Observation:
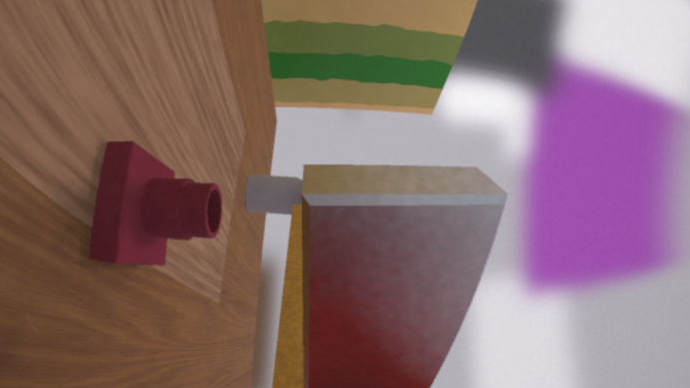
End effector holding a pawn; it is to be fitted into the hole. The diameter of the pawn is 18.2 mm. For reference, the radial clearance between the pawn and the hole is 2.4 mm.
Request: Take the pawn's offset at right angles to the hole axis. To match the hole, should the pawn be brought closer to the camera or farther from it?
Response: Farther

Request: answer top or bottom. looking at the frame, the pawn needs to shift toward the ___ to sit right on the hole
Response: bottom

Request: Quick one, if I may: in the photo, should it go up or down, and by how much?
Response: Down, 9.9 mm

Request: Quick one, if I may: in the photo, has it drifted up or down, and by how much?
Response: Up, 9.9 mm
